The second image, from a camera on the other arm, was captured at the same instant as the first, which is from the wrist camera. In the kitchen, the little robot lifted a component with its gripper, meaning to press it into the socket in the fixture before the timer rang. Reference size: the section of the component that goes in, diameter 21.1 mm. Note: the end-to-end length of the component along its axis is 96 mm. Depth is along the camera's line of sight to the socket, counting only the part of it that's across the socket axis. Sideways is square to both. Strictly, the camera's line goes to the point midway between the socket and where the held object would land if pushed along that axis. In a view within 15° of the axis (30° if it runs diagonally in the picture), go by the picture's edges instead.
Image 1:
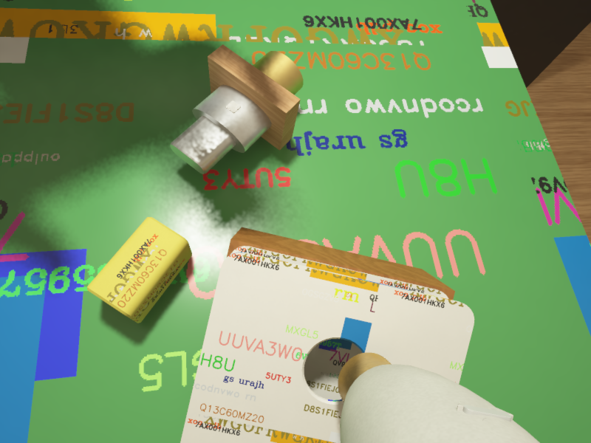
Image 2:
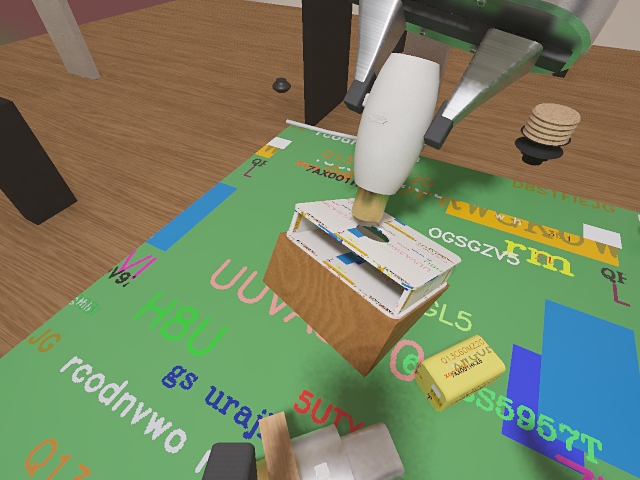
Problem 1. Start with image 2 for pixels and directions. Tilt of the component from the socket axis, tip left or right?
right

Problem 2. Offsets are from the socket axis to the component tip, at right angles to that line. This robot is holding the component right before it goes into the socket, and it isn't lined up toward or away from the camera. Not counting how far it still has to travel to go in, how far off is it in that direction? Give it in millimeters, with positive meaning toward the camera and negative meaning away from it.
-3 mm

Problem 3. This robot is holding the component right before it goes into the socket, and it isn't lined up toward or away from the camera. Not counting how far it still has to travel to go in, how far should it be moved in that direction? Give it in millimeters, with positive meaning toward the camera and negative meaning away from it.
+3 mm
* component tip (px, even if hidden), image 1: (366, 381)
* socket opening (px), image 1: (336, 371)
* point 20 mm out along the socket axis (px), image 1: (344, 397)
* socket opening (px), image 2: (373, 232)
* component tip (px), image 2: (365, 215)
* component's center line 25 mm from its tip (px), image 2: (376, 180)
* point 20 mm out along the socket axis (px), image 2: (385, 206)
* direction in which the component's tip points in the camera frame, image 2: [-0.22, 0.87, 0.44]
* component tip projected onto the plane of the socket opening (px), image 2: (361, 225)
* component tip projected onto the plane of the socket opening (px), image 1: (361, 371)
